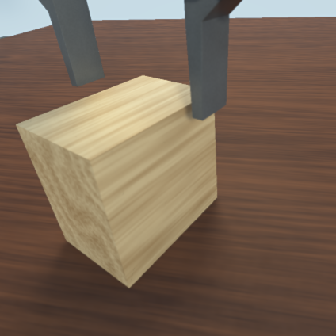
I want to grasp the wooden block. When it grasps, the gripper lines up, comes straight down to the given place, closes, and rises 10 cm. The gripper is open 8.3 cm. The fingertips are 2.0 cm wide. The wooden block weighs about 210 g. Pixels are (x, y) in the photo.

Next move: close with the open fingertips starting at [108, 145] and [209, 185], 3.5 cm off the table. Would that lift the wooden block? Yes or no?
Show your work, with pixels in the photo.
Way in: clear.
The fingers overlap it by 4.3 cm from their tips.
Width at the pads: 5.5 cm
Once gripped, the pads press on it head-on.
Weight: about 210 g
Center of mass: [136, 168], 1.3 cm horizontally from the middle of where it's gripped
The pads can hold that.
Answer: Yes
